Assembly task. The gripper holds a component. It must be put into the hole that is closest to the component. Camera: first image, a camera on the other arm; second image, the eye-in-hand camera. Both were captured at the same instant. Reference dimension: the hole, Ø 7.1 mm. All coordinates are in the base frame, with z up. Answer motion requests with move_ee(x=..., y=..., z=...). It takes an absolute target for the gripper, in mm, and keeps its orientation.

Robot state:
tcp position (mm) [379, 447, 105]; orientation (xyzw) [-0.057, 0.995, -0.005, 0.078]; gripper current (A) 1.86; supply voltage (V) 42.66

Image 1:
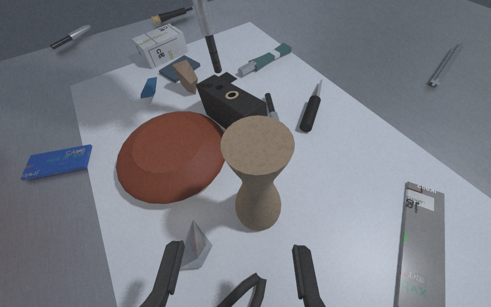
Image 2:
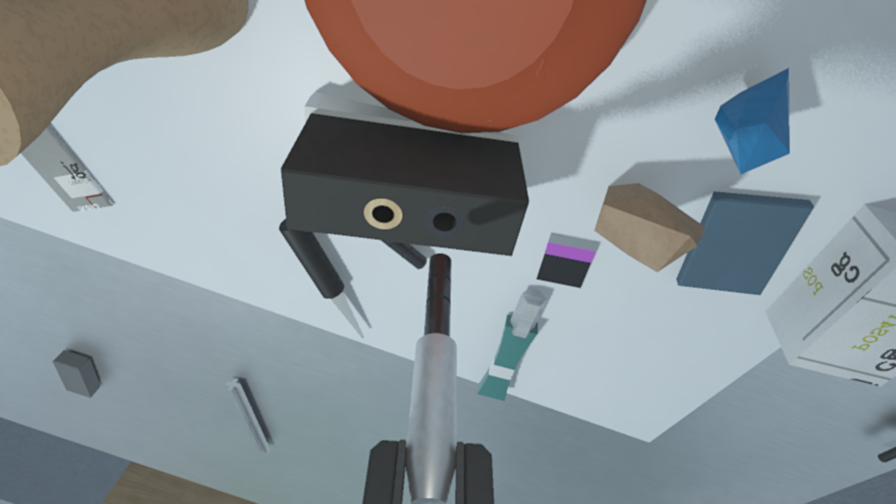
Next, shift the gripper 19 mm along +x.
move_ee(x=398, y=447, z=105)
